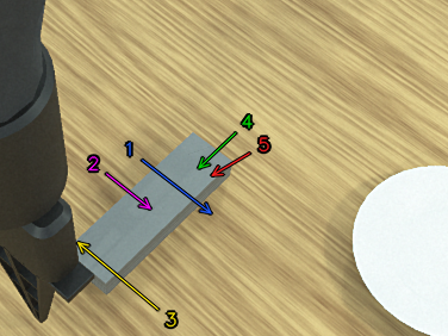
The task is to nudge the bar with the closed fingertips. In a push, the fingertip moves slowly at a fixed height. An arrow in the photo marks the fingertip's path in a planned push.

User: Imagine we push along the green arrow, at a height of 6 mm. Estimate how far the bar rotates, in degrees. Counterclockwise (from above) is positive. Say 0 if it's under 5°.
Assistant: 0
